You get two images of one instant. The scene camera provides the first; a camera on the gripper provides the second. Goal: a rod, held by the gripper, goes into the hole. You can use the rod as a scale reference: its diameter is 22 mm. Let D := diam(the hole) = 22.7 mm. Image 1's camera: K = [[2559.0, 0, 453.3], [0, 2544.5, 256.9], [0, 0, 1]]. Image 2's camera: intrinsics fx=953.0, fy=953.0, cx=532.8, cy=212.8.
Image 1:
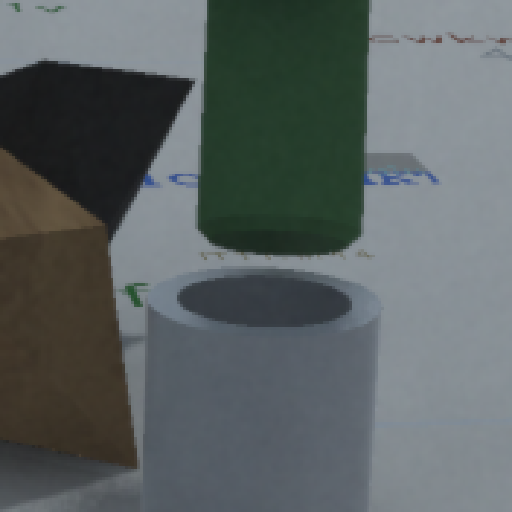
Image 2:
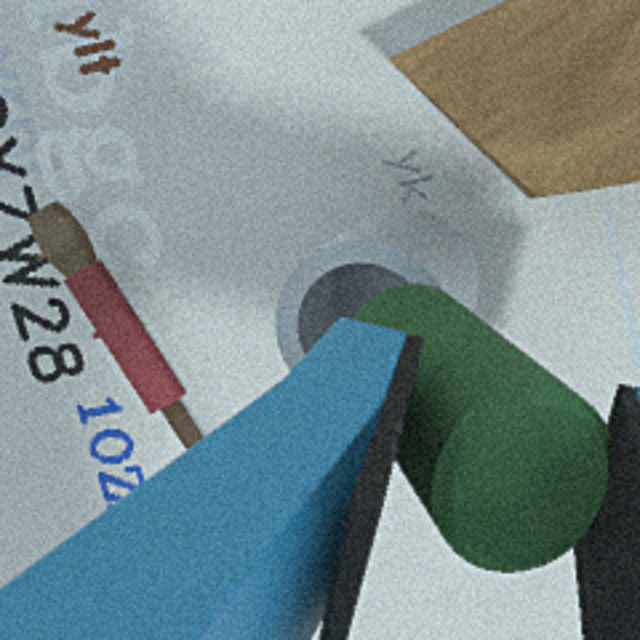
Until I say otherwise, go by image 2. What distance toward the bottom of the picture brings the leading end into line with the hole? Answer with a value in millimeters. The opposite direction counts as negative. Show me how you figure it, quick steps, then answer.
Leading end at (406, 347), hole at (363, 328)
Gap along the axis ≈ 5.4 mm
Pushed straight in, it lands at (413, 337)
Its miss has a component of 7.9 px toward the bottom of the picture
Scale that way ≈ 5.74 px/mm
Offset = 7.9 / 5.74 = 1.4 mm
=> -1.4
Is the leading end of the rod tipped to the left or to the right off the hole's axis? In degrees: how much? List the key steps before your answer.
Leading end at (406, 347)
50 mm back along its center line: (517, 469)
If it were straight, that would be at (314, 485)
The difference has a component of 194.4 px to the right
At about 8.79 px/mm, that's 194.4 / 8.79 = 22.1 mm
Its back end leans asin(22.1 / 50) = 26° that way, so its leading end points to the left
=> 26° left
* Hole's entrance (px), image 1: (265, 300)
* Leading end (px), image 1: (278, 243)
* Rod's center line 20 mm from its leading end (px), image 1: (284, 97)
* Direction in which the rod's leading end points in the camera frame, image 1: [-0.03, 0.98, -0.18]
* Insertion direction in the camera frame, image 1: [-0.06, 0.96, 0.28]
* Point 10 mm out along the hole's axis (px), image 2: (347, 346)
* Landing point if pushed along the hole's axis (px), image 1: (277, 282)
